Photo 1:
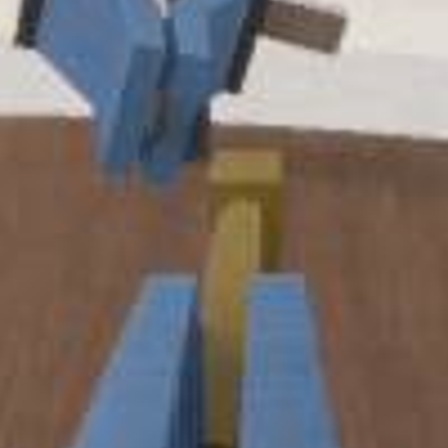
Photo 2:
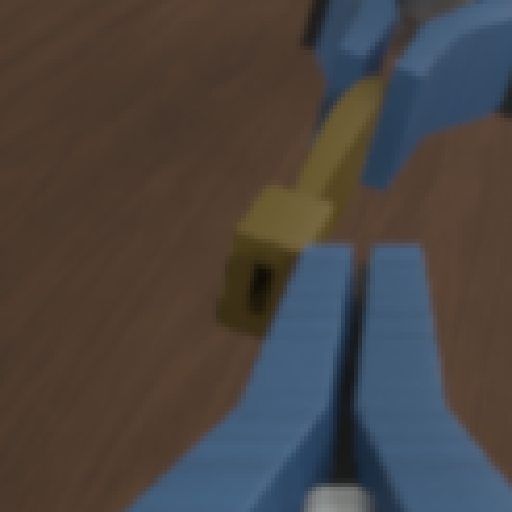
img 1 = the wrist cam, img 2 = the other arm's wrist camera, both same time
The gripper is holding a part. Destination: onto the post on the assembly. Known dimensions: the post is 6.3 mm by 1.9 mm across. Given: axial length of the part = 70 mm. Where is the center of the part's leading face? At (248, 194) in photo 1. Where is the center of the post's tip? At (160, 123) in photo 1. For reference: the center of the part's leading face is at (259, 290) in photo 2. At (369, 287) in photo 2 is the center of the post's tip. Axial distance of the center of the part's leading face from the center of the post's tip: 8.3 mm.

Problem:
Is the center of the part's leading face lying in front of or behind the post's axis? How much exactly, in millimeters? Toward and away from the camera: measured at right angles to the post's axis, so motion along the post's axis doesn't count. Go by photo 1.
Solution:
behind, 9.5 mm
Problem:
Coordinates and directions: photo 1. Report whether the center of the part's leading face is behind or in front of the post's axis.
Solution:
behind
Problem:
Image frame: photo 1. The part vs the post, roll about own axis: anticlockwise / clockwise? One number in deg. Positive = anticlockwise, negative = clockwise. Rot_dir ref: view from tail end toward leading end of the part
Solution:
16
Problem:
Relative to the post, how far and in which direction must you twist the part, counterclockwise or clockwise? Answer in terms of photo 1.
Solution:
Twist it 16° clockwise.
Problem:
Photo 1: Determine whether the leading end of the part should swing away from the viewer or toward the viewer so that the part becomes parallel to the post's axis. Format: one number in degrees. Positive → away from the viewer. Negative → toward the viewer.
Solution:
-6
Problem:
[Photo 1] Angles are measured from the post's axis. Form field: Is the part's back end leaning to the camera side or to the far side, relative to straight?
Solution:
The back end leans 6° to the camera side.
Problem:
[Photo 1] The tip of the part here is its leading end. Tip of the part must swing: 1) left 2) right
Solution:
1
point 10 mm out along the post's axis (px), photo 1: (162, 150)
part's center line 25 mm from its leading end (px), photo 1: (241, 267)
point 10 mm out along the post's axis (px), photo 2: (373, 249)
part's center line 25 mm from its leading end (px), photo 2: (313, 202)
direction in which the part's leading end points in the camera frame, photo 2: [-0.16, 0.54, -0.83]
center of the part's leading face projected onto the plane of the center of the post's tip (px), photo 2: (248, 324)
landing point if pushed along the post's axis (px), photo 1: (242, 171)
